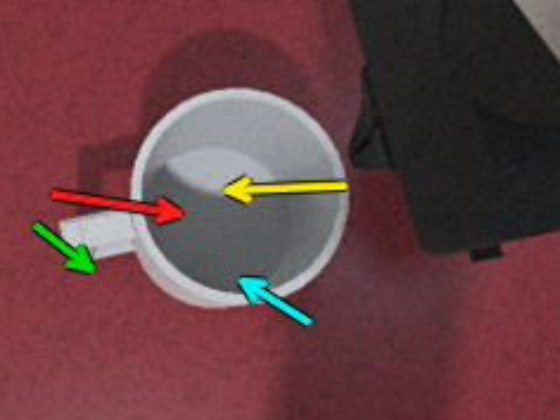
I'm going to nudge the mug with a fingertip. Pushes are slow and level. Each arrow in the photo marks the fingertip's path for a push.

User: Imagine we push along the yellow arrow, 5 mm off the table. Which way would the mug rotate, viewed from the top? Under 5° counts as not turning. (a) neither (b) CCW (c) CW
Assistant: b
